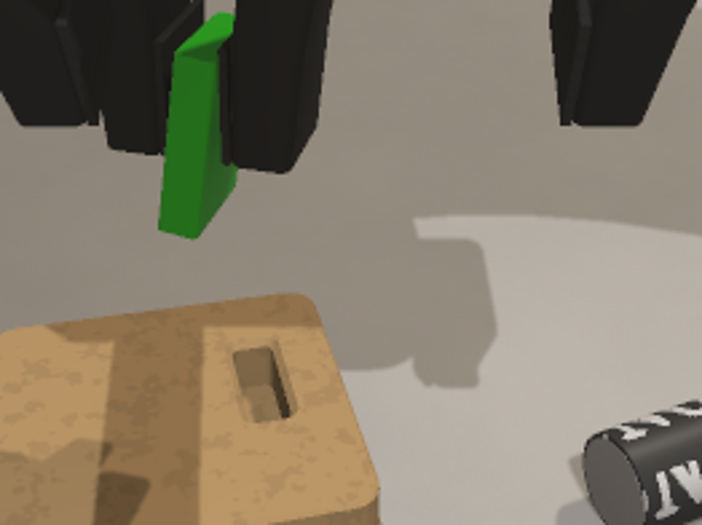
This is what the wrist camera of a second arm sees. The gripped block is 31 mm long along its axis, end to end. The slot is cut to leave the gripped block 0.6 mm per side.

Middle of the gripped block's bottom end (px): (198, 206)
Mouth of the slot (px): (260, 378)
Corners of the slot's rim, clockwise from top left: (230, 346), (271, 340), (292, 412), (249, 419)
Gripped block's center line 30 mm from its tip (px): (216, 42)
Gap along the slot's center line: 0.0436 m
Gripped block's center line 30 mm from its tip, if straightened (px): (190, 43)
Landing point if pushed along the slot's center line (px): (207, 407)
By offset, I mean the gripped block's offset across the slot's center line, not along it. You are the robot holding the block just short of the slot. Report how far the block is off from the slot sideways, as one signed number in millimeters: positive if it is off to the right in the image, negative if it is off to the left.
-10.0 mm
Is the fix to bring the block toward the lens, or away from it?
Away from the lens, 7.4 mm.
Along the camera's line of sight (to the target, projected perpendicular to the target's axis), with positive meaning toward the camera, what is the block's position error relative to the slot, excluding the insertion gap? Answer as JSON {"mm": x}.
{"mm": 7.4}
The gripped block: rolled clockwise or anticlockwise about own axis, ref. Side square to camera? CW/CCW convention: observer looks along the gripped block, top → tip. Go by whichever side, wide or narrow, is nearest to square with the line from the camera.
Clockwise
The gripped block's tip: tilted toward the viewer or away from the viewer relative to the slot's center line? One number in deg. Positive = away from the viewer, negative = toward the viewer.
-1
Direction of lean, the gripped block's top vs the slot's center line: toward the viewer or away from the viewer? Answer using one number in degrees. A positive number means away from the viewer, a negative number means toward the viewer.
1
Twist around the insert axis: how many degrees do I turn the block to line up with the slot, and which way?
28°, counterclockwise
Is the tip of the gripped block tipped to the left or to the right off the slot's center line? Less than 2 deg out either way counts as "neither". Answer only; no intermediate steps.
Left
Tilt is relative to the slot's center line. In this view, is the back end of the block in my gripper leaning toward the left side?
No
